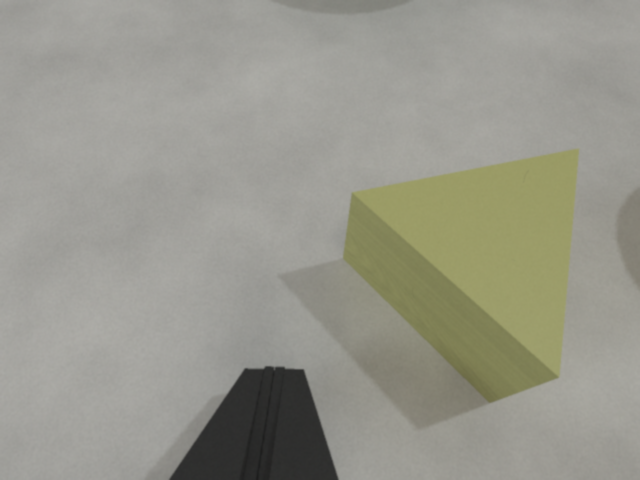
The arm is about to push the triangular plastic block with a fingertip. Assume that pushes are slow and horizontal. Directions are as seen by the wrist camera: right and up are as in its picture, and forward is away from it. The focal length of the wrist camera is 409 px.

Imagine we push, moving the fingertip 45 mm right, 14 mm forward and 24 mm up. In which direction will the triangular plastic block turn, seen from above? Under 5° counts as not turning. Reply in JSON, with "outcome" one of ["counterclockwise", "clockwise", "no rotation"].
{"outcome": "no rotation"}

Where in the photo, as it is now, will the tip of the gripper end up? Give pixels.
(439, 283)

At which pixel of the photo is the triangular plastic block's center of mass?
(469, 260)

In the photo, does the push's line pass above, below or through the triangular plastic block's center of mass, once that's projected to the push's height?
Through it

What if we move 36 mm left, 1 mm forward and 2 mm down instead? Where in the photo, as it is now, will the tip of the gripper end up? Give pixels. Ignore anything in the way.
(134, 392)
